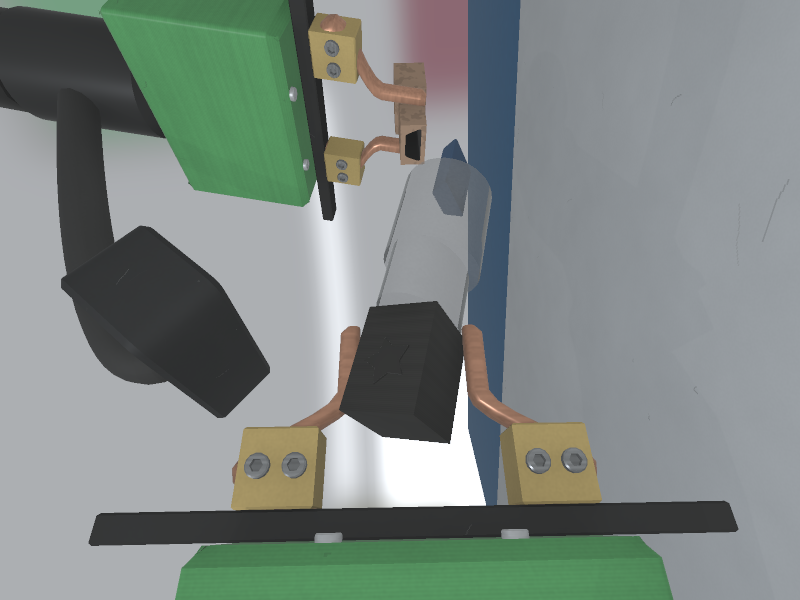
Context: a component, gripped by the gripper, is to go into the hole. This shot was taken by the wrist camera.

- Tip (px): [456, 157]
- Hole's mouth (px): [413, 145]
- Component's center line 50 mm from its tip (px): [431, 269]
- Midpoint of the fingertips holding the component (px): [411, 329]
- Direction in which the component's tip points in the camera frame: [0.21, -0.84, 0.49]
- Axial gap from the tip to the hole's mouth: 25 mm
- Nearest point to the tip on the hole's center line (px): [416, 188]
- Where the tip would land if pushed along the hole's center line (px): [449, 113]

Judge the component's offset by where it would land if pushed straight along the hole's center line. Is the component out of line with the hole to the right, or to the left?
right

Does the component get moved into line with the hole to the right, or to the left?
left

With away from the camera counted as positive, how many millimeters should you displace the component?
12 mm

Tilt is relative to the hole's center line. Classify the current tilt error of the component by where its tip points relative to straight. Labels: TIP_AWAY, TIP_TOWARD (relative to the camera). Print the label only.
TIP_AWAY

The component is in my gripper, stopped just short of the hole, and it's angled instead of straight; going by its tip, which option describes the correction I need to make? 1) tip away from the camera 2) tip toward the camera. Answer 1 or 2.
2

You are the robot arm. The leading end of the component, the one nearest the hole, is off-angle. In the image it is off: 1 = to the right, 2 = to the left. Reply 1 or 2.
1

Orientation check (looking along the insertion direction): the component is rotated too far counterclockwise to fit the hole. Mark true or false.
True
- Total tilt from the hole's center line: 15°
